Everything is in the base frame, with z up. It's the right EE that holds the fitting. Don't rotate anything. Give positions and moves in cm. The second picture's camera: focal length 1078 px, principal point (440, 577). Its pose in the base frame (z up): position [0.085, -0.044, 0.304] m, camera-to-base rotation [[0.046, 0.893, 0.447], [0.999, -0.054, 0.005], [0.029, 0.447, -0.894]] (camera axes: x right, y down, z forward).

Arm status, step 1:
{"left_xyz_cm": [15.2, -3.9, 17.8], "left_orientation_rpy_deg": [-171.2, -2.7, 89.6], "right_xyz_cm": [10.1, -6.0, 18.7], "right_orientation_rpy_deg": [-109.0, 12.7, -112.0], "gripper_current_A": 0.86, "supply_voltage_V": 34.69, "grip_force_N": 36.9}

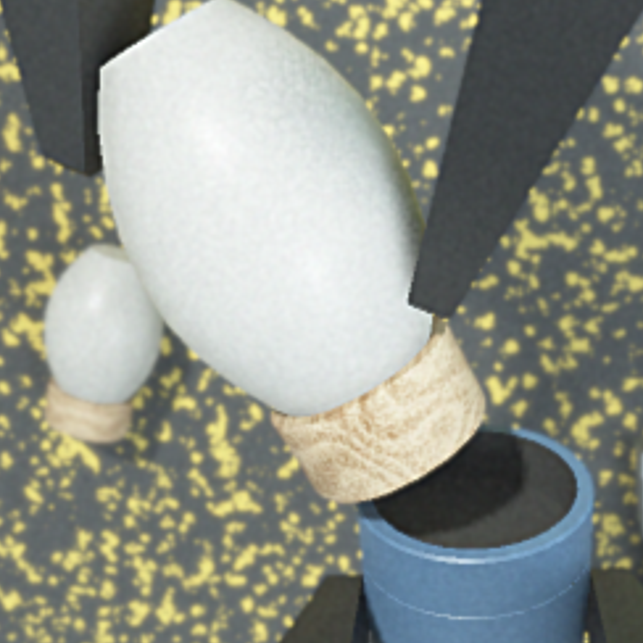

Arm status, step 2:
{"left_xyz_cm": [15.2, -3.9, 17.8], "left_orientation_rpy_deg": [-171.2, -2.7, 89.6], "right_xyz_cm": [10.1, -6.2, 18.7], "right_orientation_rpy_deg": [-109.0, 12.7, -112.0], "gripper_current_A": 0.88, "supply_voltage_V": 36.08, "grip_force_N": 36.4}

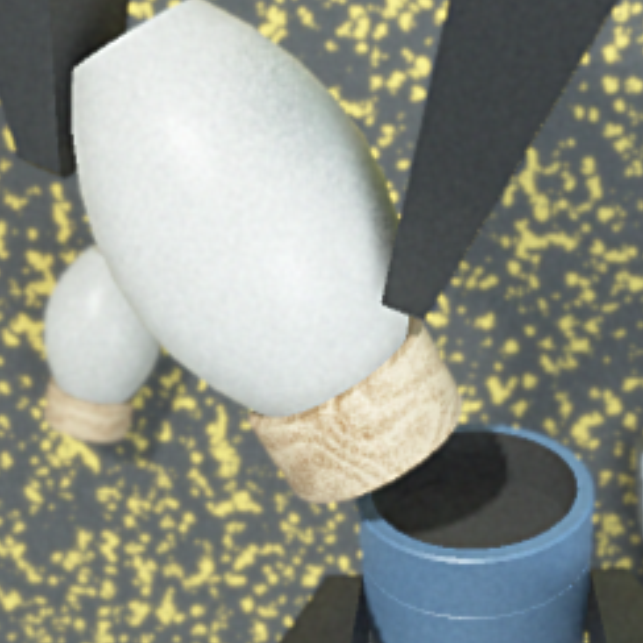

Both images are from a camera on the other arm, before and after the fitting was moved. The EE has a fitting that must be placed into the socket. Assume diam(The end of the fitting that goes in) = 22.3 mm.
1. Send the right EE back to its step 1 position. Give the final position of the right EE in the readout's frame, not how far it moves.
[10.1, -6.0, 18.7]
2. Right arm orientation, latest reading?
[-109.0, 12.7, -112.0]
